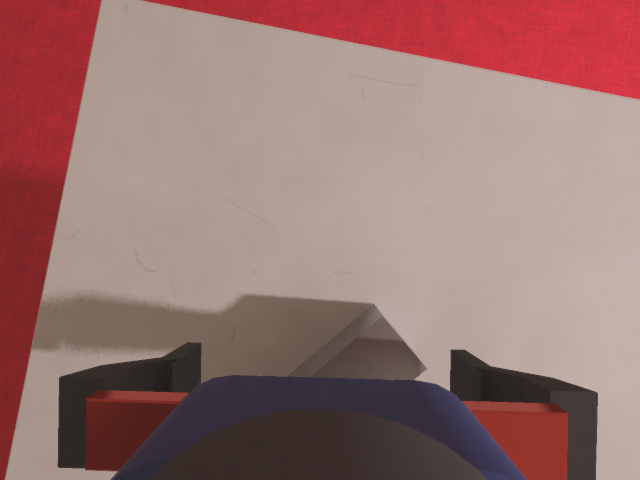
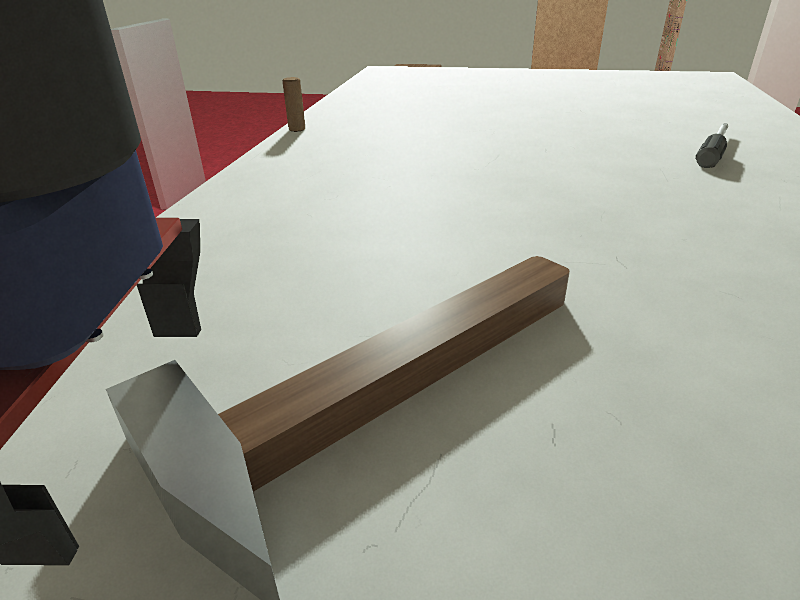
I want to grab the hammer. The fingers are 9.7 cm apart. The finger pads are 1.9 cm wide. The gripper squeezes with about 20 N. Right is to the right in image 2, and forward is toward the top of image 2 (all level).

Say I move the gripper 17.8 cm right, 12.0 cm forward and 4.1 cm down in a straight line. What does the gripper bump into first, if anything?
The hammer
